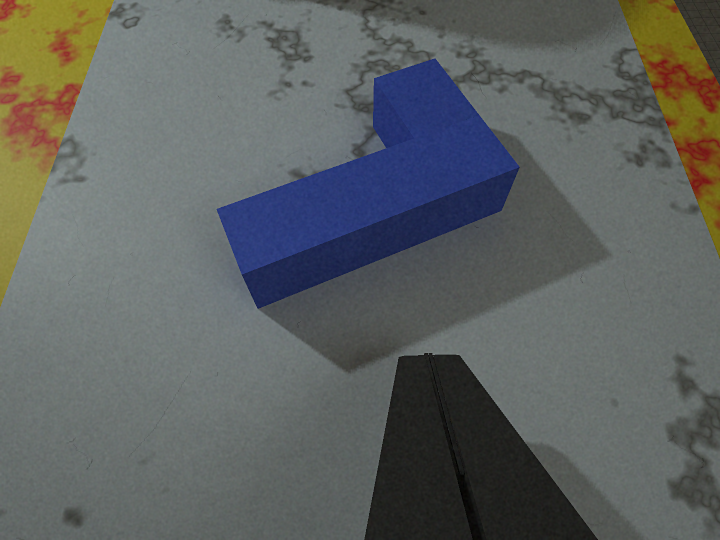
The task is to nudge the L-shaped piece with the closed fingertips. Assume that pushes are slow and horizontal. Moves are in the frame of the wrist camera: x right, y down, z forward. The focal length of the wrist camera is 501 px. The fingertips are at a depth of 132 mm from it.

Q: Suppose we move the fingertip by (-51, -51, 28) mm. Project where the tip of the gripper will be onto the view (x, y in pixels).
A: (257, 187)

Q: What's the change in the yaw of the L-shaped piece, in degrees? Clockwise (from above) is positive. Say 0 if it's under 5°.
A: 32
